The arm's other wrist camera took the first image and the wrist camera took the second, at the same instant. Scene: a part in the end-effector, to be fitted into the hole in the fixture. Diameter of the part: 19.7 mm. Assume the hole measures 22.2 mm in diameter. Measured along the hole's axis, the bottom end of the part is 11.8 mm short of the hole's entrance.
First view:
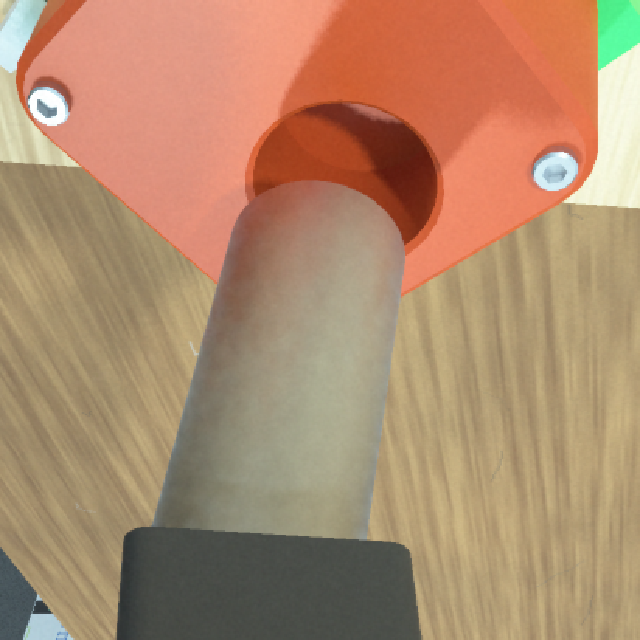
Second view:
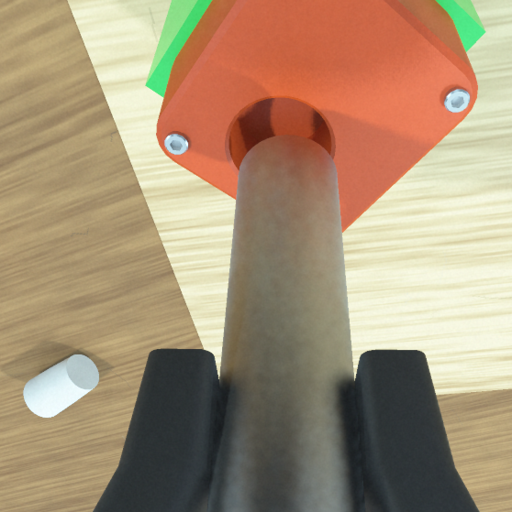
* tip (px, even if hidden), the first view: (319, 244)
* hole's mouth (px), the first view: (342, 192)
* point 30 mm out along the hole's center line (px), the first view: (307, 375)
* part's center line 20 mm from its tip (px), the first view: (292, 374)
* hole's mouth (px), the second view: (280, 148)
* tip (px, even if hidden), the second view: (287, 174)
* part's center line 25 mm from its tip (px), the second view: (287, 256)
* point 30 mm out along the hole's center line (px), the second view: (278, 238)
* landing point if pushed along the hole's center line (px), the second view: (287, 142)
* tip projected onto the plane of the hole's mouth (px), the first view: (332, 178)

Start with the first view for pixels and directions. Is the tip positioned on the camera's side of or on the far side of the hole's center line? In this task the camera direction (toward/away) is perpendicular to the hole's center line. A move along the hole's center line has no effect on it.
camera's side

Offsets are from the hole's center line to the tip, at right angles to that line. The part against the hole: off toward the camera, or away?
toward the camera

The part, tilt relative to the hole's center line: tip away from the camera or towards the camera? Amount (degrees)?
0 degrees

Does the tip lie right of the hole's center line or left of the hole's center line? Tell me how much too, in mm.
left, 1.5 mm

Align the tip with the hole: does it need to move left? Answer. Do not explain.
no
